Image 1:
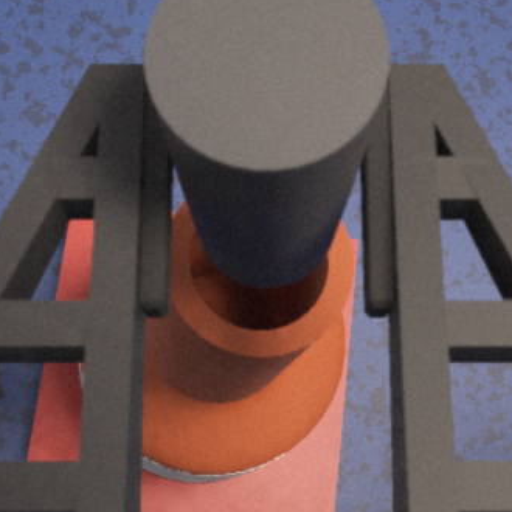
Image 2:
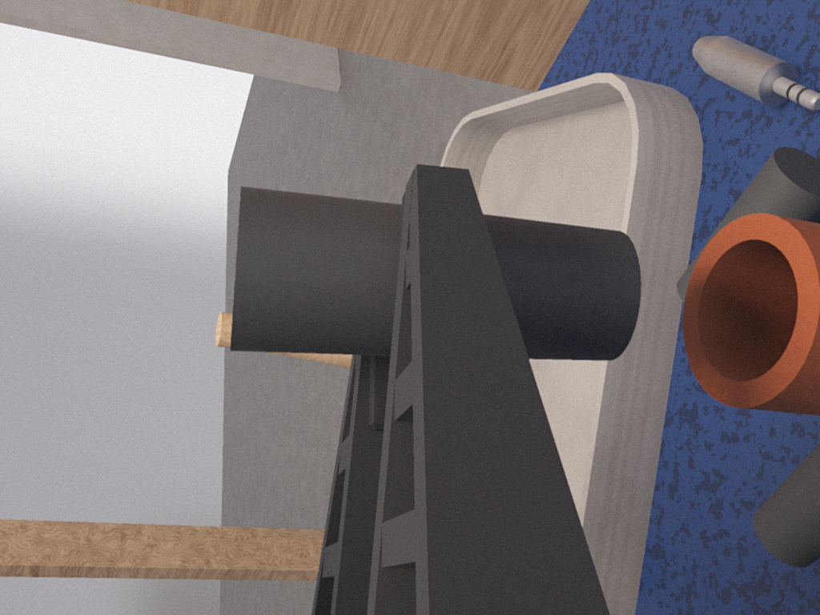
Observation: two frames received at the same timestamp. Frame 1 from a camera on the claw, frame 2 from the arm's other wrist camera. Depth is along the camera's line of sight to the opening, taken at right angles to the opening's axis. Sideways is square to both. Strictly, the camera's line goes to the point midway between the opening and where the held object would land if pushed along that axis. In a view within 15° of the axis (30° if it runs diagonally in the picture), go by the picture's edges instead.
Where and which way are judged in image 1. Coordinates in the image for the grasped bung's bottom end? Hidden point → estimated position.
(266,218)

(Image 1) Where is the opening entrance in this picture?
(259,260)

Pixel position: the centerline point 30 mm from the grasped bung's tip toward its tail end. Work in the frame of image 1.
(266,100)

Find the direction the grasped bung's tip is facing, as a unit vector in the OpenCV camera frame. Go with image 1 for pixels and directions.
[0.00, 0.31, 0.95]

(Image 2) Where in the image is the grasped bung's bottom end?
(611,295)

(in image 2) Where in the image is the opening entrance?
(744,310)

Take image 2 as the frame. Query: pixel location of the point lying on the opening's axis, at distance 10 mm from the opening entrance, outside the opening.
(665,299)

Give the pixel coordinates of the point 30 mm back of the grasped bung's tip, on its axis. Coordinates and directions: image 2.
(319,274)

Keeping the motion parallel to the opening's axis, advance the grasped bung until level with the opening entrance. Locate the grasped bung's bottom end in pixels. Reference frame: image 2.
(734,313)

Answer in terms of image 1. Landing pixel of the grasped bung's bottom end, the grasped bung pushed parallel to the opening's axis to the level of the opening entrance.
(245,258)

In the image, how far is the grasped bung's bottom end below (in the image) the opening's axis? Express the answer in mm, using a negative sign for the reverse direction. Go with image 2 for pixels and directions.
0.5

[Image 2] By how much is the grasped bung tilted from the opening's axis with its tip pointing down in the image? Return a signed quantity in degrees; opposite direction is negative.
-4

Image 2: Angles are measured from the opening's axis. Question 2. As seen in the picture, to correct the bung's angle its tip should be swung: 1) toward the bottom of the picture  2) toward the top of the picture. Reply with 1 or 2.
1

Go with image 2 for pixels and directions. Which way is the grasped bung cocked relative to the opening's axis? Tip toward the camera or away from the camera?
Toward

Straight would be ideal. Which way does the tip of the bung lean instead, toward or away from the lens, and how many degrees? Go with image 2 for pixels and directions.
Toward the lens, 8°

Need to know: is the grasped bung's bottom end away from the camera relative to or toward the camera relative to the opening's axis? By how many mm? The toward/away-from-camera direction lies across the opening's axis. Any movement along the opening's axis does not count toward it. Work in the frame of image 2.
Away, 1.5 mm

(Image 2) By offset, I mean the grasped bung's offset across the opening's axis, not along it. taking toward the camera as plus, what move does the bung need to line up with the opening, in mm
+1.5 mm
